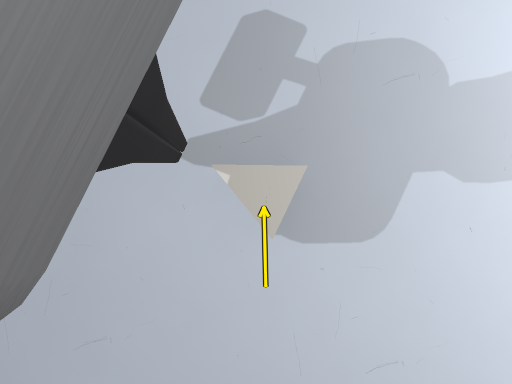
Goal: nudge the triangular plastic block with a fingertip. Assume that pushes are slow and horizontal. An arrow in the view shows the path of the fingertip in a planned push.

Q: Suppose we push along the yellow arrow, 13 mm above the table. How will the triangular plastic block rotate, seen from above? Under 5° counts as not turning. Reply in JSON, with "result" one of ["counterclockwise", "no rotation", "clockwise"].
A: {"result": "counterclockwise"}
